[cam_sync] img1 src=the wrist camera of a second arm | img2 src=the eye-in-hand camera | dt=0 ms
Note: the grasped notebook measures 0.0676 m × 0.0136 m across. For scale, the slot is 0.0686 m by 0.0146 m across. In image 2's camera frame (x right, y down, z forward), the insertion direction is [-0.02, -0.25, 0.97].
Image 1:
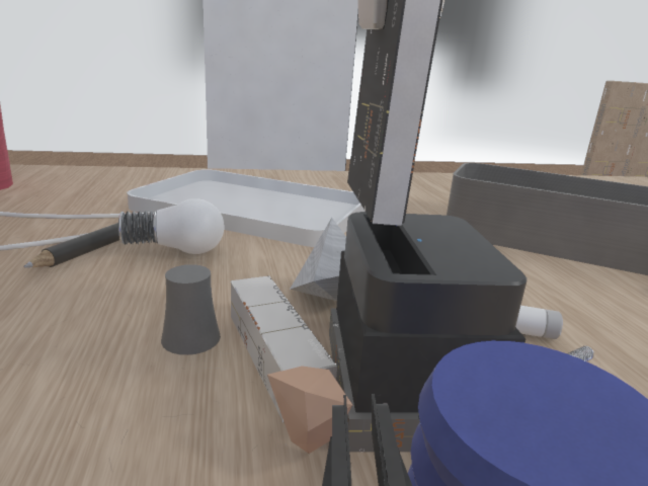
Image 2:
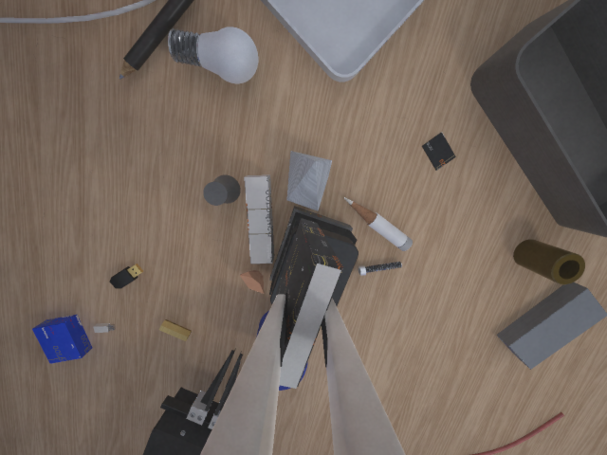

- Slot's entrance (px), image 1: [394, 239]
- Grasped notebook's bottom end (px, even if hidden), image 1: [371, 202]
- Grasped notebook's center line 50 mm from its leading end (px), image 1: [388, 88]
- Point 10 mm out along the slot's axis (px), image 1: [396, 218]
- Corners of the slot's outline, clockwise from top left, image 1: [365, 214], [394, 216], [432, 273], [394, 272]
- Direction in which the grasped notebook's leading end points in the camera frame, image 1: [-0.11, 0.94, 0.33]
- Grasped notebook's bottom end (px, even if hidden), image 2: [296, 258]
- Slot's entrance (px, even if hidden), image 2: [298, 273]
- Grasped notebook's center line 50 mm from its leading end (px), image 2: [300, 285]
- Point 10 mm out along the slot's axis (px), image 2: [298, 278]
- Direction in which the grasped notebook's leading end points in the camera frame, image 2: [-0.08, -0.24, 0.97]
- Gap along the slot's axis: 11.7 mm
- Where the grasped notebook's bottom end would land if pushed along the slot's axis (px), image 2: [296, 253]
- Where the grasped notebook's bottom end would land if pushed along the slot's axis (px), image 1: [368, 226]
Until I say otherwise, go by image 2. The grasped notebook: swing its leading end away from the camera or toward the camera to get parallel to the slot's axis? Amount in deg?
Toward, 0.8°
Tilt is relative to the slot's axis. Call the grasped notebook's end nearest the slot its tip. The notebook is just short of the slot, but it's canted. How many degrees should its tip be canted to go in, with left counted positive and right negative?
-3.1°
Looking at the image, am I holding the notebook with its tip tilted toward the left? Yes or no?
Yes
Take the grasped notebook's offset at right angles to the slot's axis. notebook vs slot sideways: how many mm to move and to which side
2.3 mm, right
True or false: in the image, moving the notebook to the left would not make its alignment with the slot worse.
False
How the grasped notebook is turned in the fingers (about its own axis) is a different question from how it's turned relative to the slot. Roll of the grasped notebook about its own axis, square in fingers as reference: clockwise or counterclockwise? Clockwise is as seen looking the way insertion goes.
Clockwise
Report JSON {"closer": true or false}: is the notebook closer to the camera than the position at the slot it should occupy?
{"closer": true}
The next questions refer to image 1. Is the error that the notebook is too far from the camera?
Yes
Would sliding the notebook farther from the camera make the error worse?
Yes
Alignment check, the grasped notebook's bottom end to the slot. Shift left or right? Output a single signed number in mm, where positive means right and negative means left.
12.0
